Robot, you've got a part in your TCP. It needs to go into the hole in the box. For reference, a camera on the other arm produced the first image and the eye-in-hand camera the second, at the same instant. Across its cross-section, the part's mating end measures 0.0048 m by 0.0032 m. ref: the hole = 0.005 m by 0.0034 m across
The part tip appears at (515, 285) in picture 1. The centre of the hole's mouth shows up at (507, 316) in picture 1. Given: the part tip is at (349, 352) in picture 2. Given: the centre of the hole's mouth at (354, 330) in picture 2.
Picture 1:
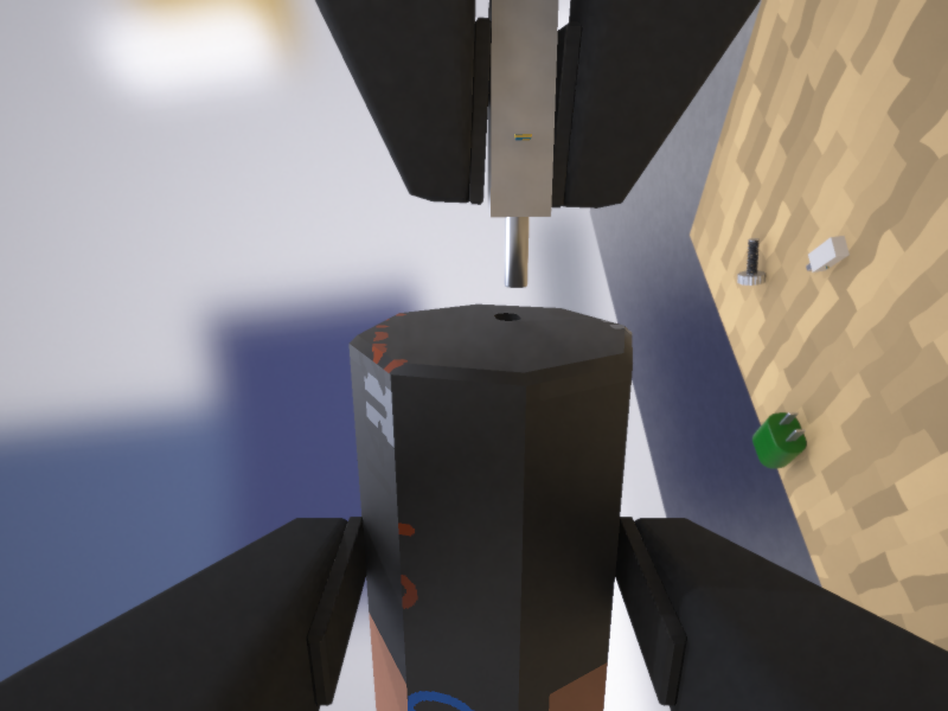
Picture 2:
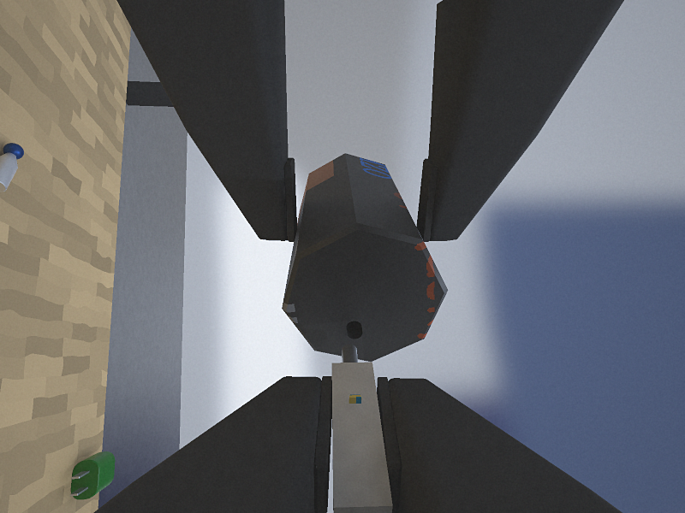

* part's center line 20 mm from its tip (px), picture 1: (518, 131)
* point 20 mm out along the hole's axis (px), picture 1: (509, 162)
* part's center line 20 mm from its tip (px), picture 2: (354, 433)
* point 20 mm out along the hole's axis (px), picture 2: (361, 402)
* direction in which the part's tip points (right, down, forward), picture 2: [-0.03, -0.47, 0.88]
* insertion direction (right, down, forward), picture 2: [-0.03, -0.47, 0.88]
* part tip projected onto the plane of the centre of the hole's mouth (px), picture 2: (348, 340)
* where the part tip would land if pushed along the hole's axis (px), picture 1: (515, 312)
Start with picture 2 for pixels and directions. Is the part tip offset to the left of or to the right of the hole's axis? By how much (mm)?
2 mm left
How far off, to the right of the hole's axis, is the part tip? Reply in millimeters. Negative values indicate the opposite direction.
-2
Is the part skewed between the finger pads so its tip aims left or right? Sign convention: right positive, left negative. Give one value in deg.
-2.5
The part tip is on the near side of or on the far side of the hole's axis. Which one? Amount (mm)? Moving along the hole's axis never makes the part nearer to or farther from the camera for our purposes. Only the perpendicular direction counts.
3 mm to the far side
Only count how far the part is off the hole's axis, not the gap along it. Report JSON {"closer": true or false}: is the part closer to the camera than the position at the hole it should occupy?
{"closer": false}
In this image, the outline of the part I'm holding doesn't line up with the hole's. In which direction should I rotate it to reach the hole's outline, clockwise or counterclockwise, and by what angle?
Counterclockwise, 6.8°.
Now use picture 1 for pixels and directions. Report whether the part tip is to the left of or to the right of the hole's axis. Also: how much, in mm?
1 mm right
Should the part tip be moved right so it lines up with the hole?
no
